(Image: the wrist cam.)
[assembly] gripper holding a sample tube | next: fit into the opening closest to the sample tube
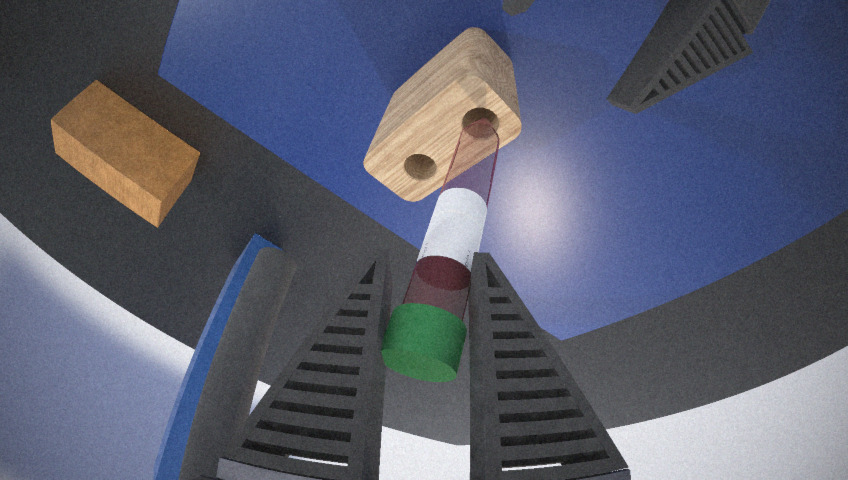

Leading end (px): [484, 122]
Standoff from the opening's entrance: 4.6 mm
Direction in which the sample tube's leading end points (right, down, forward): [0.26, -0.74, 0.62]
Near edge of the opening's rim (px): [481, 108]
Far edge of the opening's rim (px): [480, 139]
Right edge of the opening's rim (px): [499, 125]
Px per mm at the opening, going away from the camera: 1.7
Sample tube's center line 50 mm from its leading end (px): [466, 191]
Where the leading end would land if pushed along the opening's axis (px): [484, 117]
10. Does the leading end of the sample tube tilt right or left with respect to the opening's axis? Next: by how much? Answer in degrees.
Right, 7 degrees
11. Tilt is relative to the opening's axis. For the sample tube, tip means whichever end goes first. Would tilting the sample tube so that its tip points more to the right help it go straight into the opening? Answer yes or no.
no
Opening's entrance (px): [480, 124]
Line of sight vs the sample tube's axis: 31 degrees
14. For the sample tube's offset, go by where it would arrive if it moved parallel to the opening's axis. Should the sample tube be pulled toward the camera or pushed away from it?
pushed
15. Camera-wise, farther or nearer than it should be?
Nearer
